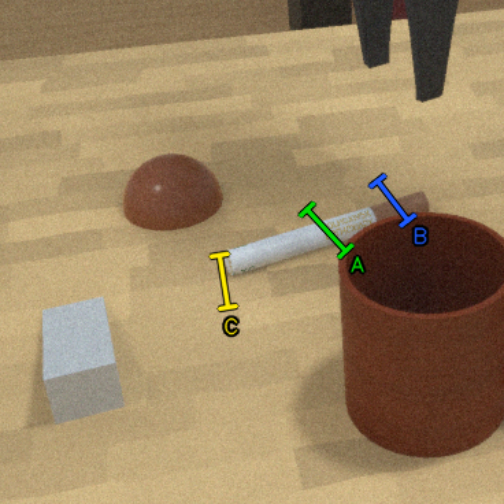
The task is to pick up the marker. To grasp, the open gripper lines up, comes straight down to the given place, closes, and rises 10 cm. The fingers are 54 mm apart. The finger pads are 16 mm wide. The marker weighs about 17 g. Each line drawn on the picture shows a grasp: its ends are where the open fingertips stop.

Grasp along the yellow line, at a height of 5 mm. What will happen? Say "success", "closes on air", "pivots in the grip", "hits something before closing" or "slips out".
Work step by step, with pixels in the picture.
Open fingertips: (219, 255) and (228, 307)
Way in: clear.
The fingers overlap it by 11 mm from their tips.
They meet a corner or a slope.
That's too steep for friction to hold.
Answer: slips out
